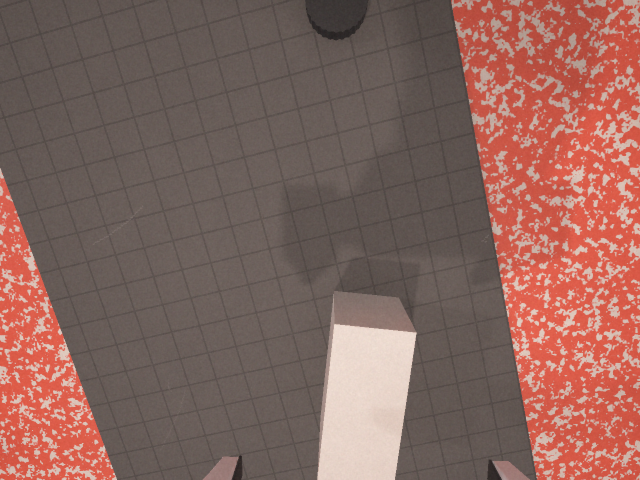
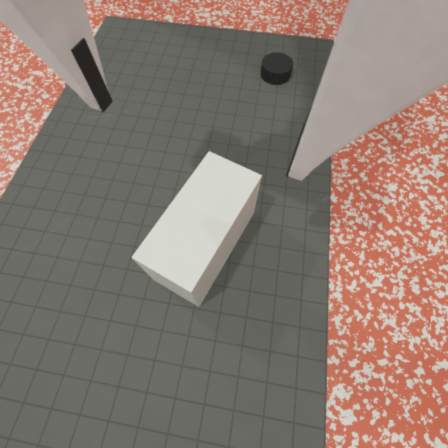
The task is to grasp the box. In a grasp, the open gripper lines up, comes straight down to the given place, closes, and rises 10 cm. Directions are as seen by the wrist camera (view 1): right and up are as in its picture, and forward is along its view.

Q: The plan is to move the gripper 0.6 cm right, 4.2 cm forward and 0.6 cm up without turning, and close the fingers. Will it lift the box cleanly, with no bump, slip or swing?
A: No.

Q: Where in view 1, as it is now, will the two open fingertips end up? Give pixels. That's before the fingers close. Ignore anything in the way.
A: (274, 397) and (461, 399)

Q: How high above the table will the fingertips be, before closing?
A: 5.5 cm
